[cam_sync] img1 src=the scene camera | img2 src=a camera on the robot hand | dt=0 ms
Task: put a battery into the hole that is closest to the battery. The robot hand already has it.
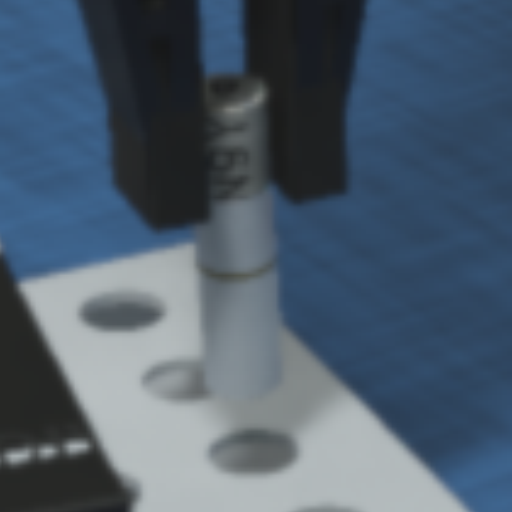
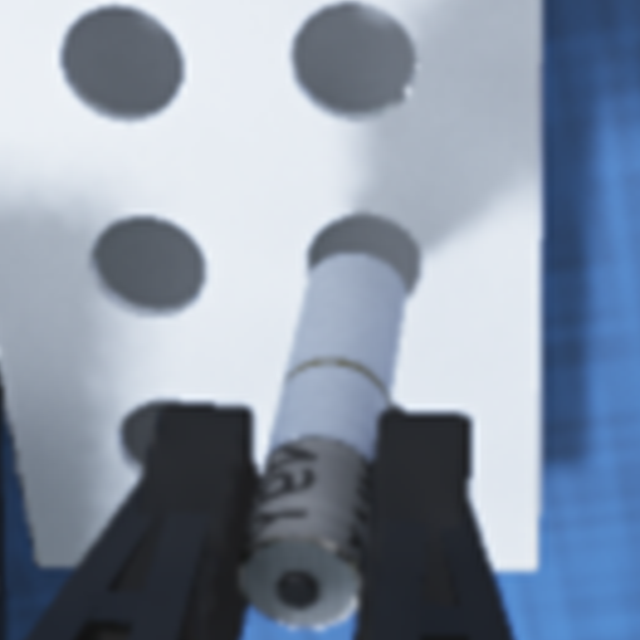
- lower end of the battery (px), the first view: (243, 381)
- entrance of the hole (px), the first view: (253, 452)
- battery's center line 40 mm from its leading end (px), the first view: (226, 117)
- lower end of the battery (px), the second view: (355, 296)
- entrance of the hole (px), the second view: (363, 266)
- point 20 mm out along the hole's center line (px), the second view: (349, 367)
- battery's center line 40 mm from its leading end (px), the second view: (305, 553)
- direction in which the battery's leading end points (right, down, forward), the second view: [0.08, -0.61, 0.79]
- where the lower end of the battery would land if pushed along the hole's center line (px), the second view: (362, 248)
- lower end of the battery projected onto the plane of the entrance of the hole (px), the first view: (247, 445)
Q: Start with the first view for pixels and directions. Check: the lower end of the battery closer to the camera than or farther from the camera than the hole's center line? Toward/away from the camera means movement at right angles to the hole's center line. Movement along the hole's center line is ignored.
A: farther
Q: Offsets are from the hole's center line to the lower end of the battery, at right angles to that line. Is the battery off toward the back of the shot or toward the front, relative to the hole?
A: Toward the back
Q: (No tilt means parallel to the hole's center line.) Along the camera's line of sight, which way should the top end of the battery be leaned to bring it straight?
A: Away from the camera
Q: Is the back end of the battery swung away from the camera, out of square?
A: No
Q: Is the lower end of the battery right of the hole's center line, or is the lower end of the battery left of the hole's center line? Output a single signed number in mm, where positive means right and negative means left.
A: -1
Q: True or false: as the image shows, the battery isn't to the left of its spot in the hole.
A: False
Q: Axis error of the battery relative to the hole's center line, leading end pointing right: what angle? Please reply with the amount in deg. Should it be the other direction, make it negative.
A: 0.9
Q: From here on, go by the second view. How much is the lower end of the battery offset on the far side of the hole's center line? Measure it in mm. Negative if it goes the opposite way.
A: -2
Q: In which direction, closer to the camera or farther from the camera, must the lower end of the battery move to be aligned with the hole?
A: farther
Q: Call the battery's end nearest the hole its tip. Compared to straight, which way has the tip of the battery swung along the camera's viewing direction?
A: Toward the camera
